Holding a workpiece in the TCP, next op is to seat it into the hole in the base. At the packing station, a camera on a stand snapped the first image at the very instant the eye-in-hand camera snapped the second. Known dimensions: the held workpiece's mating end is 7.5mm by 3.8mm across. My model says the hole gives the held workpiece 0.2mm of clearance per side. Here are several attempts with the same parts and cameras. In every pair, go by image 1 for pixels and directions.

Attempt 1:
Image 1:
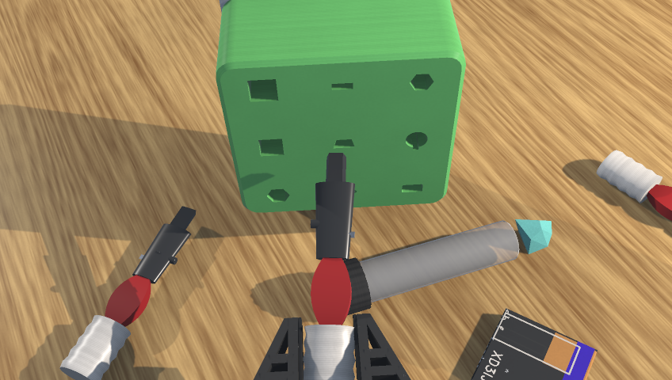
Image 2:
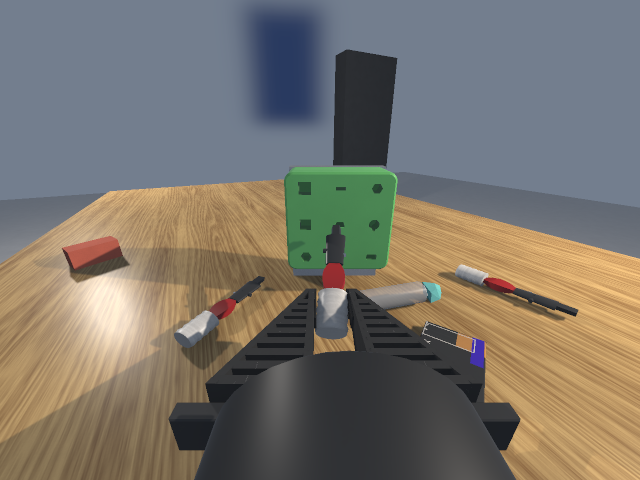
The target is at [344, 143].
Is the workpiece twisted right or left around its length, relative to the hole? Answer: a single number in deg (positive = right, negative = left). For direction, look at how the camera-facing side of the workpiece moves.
-3
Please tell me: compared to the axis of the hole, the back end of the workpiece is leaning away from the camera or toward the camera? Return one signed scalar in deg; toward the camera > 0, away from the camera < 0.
-19
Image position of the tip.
[336, 154]
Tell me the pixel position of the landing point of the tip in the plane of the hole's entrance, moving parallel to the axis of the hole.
[335, 144]
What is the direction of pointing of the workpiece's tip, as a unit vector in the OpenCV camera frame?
[0.03, -0.94, 0.35]

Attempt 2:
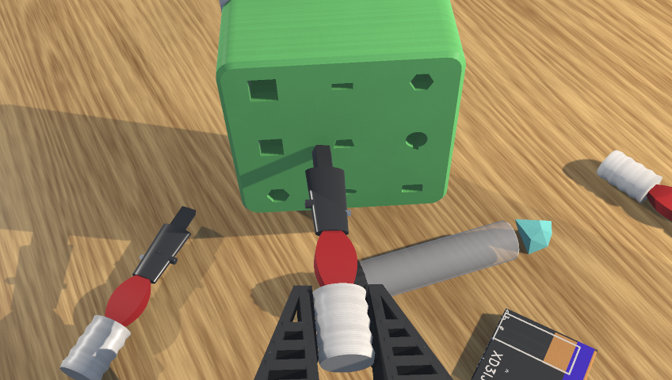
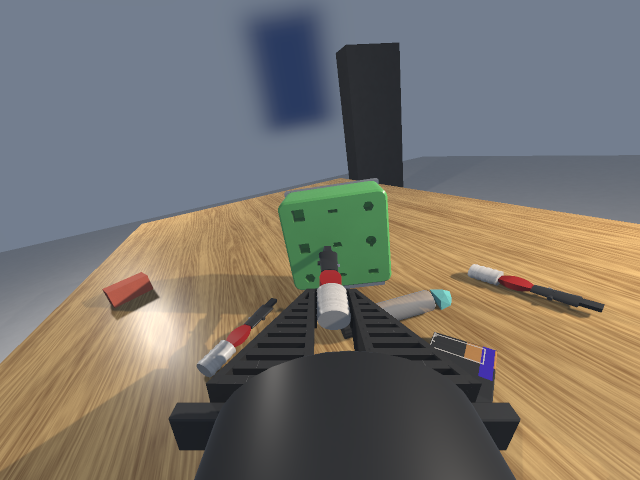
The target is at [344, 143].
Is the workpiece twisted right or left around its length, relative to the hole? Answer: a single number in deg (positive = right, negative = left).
9
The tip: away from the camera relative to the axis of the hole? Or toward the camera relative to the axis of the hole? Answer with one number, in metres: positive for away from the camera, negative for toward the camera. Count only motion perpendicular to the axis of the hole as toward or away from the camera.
0.001
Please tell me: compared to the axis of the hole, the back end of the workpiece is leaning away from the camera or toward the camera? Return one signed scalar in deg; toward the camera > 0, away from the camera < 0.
0
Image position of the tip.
[322, 148]
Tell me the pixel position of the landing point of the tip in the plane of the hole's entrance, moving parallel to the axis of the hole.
[322, 147]
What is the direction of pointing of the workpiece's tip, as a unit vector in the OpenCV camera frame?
[-0.10, -0.76, 0.64]

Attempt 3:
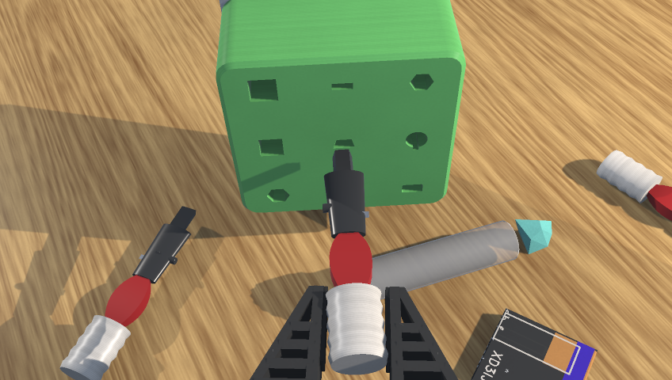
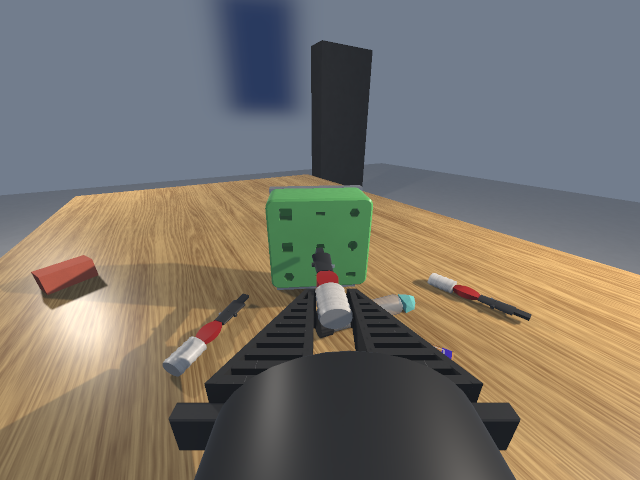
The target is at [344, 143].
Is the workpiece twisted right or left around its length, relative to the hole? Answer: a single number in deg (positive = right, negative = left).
0
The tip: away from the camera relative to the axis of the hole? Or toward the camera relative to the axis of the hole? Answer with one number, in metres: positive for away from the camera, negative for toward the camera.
0.001
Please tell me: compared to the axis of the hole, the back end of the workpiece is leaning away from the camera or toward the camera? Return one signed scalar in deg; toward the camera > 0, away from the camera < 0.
3
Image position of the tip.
[342, 153]
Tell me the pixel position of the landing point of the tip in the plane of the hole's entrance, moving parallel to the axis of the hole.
[341, 146]
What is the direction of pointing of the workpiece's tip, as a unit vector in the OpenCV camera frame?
[-0.05, -0.73, 0.68]

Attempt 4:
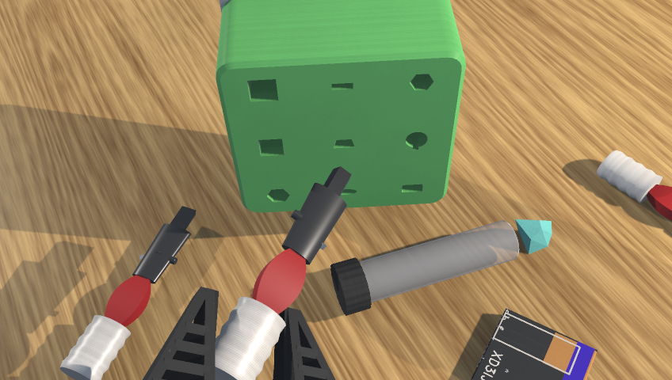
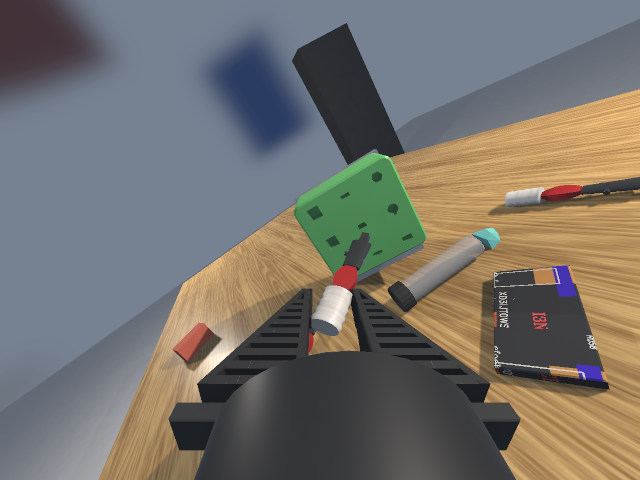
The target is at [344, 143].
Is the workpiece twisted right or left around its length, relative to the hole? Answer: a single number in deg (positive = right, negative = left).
31
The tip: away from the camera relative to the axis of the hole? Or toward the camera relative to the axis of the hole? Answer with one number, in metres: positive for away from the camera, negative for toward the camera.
0.003
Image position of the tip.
[343, 172]
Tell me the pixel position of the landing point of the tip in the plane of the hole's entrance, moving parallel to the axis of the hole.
[342, 149]
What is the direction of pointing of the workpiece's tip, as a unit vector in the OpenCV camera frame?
[0.41, -0.71, 0.57]

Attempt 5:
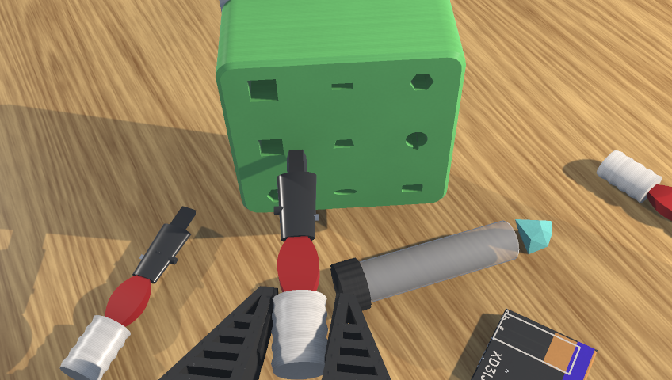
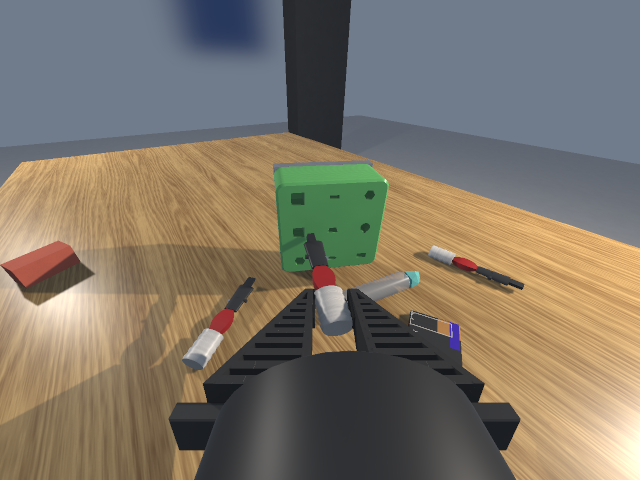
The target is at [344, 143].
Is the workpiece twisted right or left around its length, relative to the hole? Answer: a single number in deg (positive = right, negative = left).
0
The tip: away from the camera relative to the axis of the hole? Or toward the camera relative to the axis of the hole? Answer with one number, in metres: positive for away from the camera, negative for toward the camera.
0.003
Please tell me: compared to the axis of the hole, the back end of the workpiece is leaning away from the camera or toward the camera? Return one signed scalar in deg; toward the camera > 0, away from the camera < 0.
0
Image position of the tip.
[296, 153]
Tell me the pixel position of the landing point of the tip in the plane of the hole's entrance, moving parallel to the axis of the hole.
[296, 150]
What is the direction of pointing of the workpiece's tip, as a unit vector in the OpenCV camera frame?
[-0.05, -0.77, 0.64]

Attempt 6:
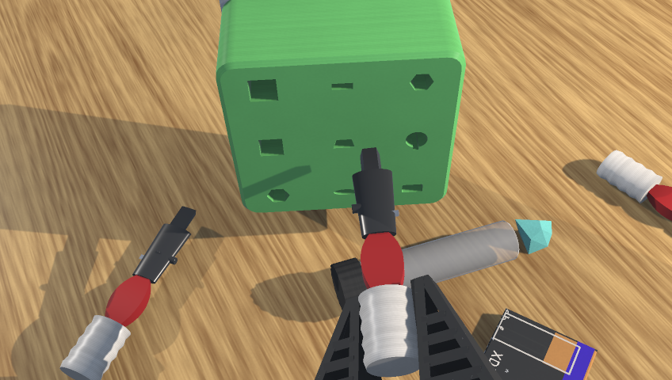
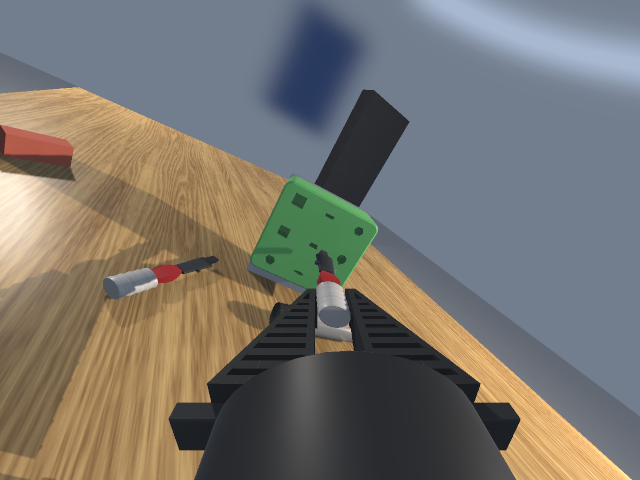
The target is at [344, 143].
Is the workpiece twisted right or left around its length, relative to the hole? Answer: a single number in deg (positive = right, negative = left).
-4
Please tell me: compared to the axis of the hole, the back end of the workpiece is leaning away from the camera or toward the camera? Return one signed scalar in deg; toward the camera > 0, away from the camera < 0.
2
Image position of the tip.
[369, 151]
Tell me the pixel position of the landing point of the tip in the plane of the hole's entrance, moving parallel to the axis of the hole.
[368, 142]
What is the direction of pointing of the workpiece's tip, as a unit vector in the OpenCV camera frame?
[-0.05, -0.74, 0.67]
